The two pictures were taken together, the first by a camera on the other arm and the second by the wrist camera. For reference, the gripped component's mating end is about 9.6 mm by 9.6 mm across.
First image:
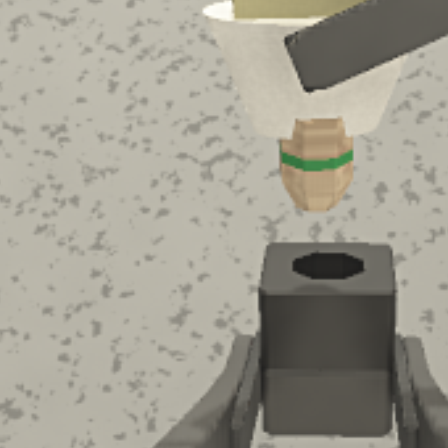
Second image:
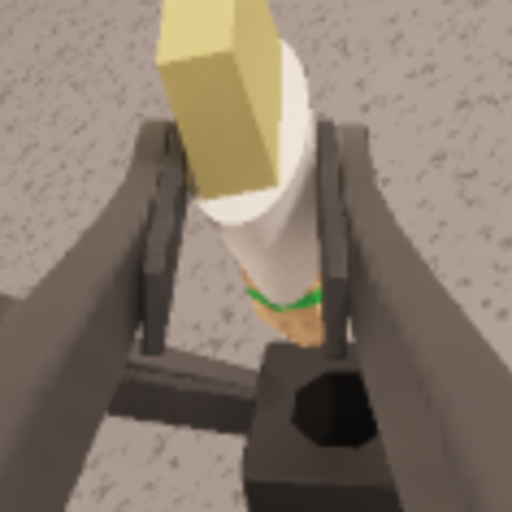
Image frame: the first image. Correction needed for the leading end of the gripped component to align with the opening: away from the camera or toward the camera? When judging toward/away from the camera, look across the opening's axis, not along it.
Away
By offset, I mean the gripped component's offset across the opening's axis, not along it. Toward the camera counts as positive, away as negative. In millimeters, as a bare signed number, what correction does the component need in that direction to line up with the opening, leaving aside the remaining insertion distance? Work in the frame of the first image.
-2.3
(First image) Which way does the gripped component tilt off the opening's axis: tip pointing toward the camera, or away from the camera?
Away
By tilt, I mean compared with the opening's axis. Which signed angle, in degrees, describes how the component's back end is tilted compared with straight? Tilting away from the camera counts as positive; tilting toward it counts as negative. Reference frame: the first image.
-9°
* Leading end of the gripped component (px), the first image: [315, 202]
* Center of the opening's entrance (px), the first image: [328, 265]
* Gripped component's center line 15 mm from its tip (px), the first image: [316, 99]
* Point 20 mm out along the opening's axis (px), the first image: [329, 130]
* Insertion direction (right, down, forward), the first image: [-0.01, 0.89, 0.45]
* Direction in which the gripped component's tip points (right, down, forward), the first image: [-0.02, 0.81, 0.58]
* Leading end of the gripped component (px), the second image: [314, 324]
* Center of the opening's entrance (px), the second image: [343, 408]
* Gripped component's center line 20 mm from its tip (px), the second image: [263, 177]
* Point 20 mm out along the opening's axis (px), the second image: [328, 269]
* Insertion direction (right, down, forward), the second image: [0.09, 0.77, 0.64]
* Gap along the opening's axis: 10.5 mm
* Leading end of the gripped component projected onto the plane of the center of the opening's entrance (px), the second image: [322, 394]
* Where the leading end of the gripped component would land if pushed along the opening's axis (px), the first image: [315, 271]
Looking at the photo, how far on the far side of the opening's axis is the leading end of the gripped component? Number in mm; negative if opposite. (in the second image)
2.2
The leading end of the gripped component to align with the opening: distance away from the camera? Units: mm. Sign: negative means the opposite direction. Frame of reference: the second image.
-2.2
